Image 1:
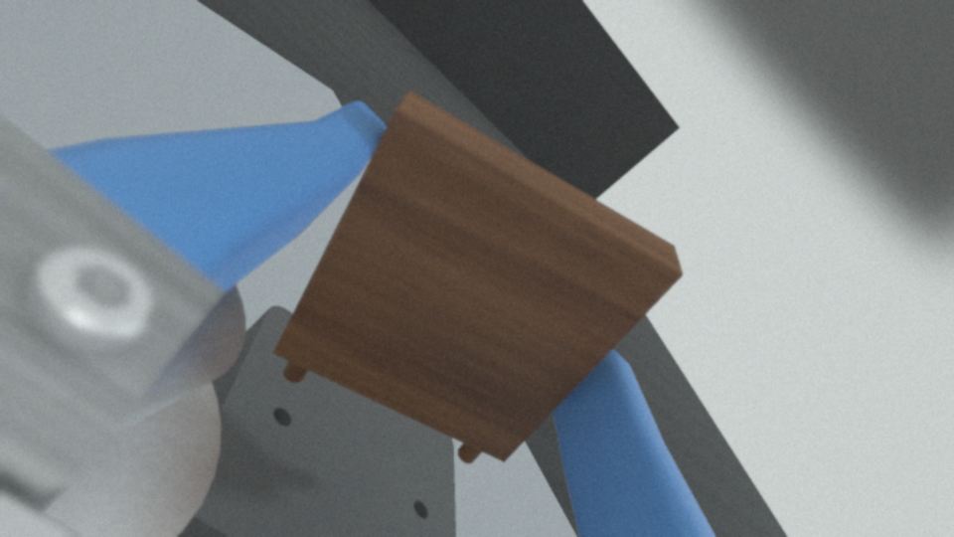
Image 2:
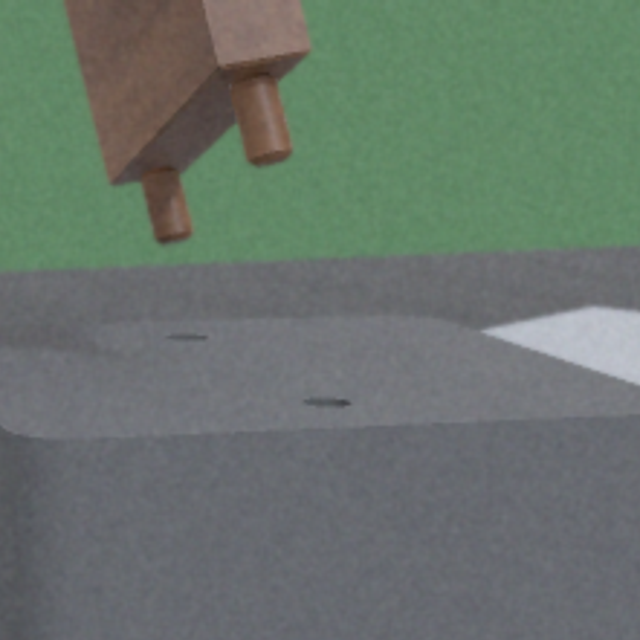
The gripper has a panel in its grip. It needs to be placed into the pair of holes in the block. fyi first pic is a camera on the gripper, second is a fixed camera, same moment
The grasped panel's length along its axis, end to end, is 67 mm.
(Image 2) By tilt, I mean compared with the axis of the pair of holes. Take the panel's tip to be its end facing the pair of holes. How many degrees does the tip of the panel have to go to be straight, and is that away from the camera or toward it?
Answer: 13°, away from the camera

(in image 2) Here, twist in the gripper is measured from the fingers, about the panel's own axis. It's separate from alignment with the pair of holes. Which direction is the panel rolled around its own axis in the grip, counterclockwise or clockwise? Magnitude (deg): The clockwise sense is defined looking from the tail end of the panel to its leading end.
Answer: 2 degrees counterclockwise

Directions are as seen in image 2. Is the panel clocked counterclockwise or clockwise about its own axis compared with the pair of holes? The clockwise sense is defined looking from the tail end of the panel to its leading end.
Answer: Clockwise

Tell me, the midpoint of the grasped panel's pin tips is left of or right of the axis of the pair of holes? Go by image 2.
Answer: Left

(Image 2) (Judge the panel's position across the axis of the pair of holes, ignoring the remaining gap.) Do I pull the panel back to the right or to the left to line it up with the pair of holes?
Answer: right

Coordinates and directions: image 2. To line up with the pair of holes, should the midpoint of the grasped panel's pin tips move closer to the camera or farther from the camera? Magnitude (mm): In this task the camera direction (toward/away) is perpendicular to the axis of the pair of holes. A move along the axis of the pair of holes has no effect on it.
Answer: 5.3 mm closer

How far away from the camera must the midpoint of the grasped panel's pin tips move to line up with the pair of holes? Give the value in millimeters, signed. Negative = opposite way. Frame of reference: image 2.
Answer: -5.3

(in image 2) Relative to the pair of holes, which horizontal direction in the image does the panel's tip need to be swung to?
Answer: Left

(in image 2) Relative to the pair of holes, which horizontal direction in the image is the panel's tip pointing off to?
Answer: Right
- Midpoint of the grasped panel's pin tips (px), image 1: [381, 417]
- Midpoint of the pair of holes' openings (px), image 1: [355, 465]
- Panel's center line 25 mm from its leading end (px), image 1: [432, 345]
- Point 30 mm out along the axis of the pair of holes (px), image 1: [446, 391]
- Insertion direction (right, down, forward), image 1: [-0.72, 0.63, 0.29]
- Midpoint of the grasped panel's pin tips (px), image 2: [219, 205]
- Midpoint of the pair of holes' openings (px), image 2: [251, 367]
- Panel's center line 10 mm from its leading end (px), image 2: [196, 109]
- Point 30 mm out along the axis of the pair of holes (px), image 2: [255, 66]
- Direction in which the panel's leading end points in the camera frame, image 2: [0.23, 0.97, 0.10]
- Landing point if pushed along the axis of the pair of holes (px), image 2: [217, 358]
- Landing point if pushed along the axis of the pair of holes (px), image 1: [334, 456]

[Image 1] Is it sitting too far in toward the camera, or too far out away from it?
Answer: Too far in toward the camera

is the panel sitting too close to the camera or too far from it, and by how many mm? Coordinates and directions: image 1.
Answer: too close to the camera, 4.3 mm
